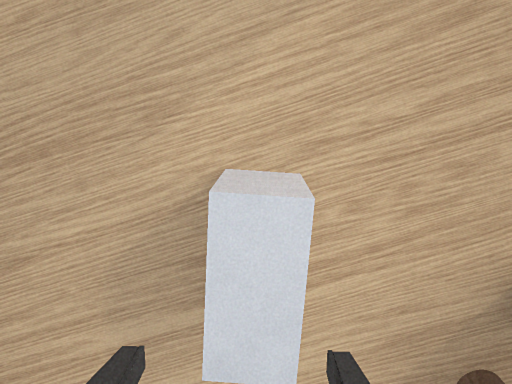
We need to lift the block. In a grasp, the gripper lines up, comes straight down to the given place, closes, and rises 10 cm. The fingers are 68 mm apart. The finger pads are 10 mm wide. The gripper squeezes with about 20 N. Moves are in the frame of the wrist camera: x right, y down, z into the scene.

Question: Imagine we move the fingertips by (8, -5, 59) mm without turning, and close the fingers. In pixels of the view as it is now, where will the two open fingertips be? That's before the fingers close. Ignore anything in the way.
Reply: (193, 297) and (319, 300)

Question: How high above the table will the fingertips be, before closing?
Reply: 83 mm

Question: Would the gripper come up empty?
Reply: Yes

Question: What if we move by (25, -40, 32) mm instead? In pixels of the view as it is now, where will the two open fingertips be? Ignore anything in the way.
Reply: (219, 238) and (366, 241)

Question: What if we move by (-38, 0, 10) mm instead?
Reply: (58, 345) and (226, 349)
